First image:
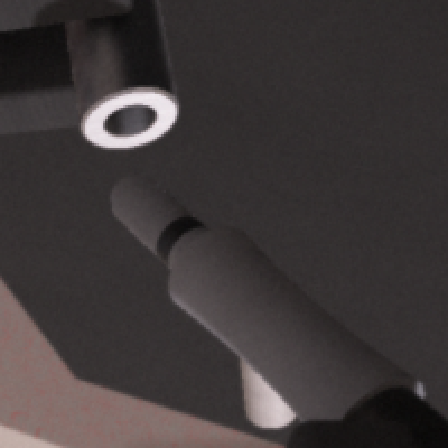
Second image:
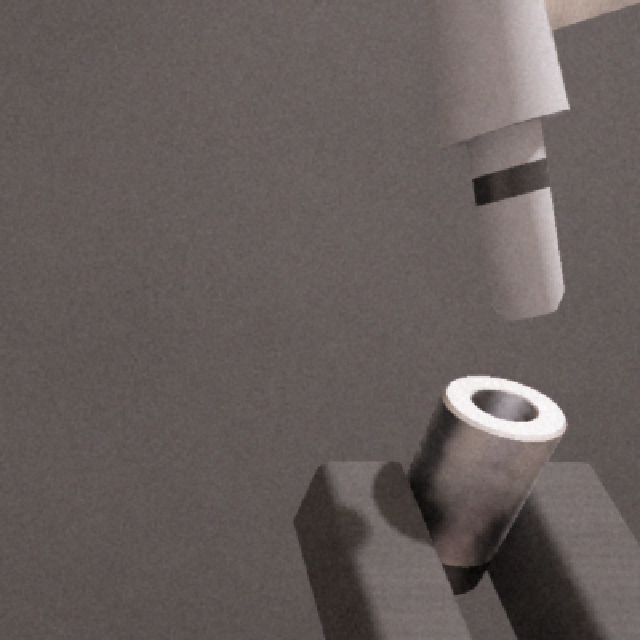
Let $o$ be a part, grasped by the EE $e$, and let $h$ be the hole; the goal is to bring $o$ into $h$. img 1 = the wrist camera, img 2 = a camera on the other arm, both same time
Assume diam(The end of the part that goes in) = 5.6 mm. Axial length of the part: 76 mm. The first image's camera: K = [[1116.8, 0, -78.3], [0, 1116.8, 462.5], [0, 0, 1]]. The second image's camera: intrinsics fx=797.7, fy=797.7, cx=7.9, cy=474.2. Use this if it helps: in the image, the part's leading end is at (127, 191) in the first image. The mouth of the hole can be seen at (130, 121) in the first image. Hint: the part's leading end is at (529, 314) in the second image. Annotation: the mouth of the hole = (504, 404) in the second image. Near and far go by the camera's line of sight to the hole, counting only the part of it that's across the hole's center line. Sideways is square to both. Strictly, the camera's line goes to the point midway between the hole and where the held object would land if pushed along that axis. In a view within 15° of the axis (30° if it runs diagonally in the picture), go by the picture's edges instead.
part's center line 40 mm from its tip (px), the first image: (357, 403)
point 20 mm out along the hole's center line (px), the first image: (156, 271)
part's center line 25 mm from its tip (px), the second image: (487, 30)
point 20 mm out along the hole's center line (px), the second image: (600, 210)
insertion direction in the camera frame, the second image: [-0.03, 0.78, 0.62]
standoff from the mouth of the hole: 10.7 mm
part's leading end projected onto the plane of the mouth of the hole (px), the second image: (483, 411)
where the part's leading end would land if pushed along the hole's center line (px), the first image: (113, 111)
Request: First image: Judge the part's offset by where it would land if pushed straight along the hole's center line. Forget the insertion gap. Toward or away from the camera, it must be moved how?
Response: Away from the camera
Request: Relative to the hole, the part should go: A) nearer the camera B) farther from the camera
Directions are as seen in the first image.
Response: B
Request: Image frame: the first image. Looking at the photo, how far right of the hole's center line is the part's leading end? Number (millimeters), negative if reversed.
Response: -1.7
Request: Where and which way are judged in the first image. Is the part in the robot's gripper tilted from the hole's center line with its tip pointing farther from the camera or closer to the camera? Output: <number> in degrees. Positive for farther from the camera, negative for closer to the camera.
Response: 21
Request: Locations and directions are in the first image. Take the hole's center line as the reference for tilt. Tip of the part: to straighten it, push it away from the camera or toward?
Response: Toward
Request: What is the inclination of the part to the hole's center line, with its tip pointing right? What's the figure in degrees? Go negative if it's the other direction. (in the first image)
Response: -25
